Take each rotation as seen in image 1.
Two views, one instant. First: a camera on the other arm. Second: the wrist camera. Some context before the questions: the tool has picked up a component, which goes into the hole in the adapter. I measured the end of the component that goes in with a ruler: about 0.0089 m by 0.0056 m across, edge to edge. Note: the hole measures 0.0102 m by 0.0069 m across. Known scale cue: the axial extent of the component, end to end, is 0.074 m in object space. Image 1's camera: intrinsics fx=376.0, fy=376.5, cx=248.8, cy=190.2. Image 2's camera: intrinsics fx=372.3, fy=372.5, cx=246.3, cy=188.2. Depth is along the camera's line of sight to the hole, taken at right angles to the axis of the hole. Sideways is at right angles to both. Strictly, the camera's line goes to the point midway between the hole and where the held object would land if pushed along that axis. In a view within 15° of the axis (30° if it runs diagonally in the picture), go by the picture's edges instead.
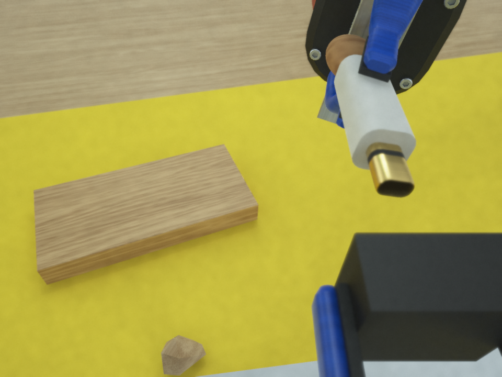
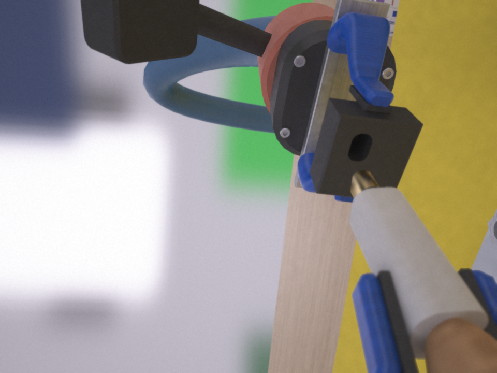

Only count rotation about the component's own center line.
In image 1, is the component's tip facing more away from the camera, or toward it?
Toward
